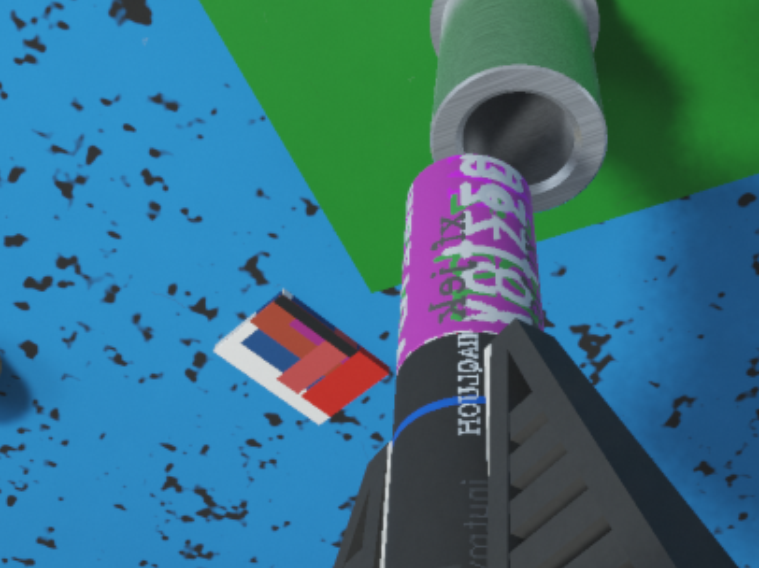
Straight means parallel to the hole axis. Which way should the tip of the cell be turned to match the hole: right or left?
Right
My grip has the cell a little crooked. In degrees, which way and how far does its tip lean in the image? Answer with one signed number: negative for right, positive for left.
2°
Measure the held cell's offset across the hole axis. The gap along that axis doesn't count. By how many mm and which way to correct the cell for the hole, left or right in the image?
6.0 mm right
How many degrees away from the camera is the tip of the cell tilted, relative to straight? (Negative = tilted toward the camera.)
-4°
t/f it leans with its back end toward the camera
false
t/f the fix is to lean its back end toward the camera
true
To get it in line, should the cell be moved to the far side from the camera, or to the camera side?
To the far side from the camera, 4.4 mm.
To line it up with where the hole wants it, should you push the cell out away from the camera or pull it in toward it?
Push out
